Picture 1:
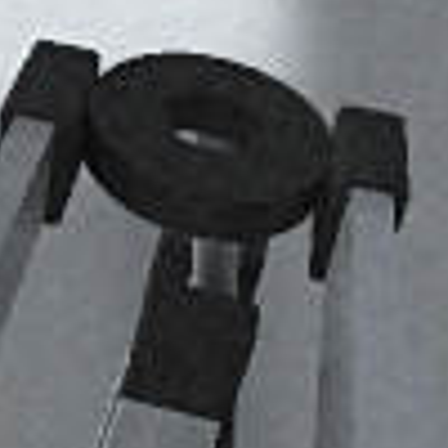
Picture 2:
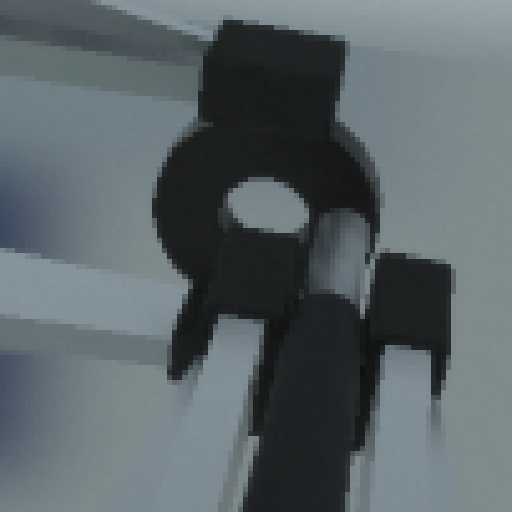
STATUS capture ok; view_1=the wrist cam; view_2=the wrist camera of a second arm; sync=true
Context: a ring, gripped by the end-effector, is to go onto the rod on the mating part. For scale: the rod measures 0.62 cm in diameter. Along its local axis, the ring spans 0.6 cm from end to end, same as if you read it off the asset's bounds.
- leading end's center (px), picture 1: (202, 161)
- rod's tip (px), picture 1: (219, 136)
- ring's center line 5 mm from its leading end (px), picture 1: (211, 126)
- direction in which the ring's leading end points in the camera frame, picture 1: [-0.23, 0.82, 0.52]
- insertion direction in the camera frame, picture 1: [-0.04, 0.86, 0.52]
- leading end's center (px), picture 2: (265, 219)
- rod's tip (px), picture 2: (342, 232)
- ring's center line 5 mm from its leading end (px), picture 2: (270, 200)
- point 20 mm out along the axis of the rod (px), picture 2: (350, 186)
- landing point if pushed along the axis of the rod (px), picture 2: (262, 226)
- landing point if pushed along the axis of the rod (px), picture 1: (201, 181)

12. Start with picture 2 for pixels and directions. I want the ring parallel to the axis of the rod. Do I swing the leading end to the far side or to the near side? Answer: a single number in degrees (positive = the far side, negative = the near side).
-11

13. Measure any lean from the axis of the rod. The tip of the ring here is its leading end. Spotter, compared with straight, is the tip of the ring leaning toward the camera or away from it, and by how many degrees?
Away from the camera, 11°

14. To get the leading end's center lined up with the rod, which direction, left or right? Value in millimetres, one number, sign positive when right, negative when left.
9.6

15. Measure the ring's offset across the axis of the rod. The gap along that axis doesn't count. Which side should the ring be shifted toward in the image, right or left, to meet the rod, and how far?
Right, 9.6 mm

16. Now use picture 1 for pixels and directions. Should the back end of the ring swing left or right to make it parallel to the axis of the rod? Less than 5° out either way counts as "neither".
left
